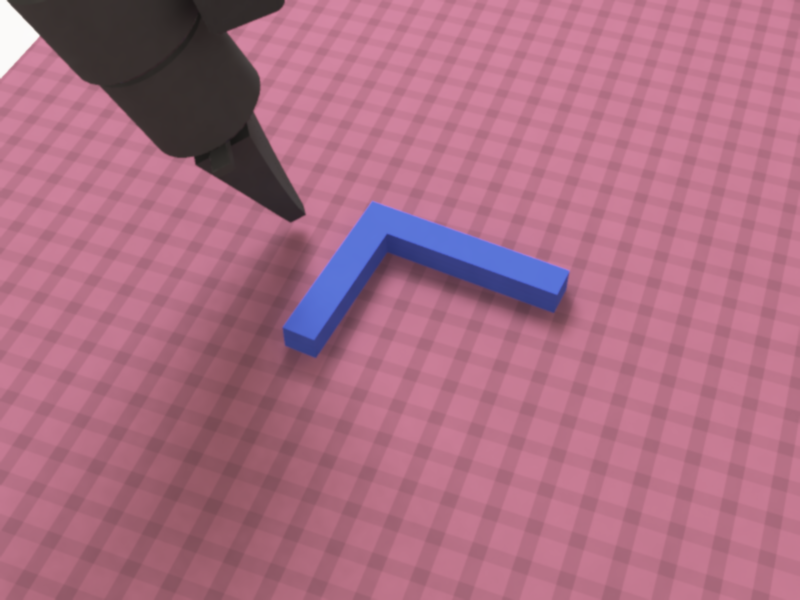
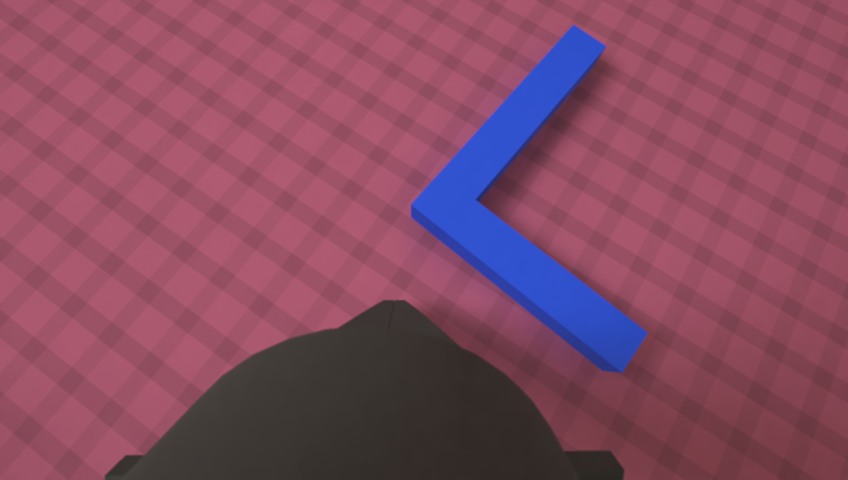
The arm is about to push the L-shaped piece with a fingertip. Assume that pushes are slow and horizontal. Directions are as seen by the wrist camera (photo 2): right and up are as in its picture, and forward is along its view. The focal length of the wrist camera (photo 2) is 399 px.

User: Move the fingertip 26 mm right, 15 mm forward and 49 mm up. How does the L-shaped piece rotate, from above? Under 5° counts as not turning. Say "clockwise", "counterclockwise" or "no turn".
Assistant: clockwise

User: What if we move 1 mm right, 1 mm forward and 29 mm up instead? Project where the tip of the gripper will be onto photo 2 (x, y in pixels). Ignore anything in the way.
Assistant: (397, 242)

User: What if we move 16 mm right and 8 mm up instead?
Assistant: (433, 291)

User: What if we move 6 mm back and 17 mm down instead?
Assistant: (393, 356)

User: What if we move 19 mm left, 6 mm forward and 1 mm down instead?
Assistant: (351, 312)
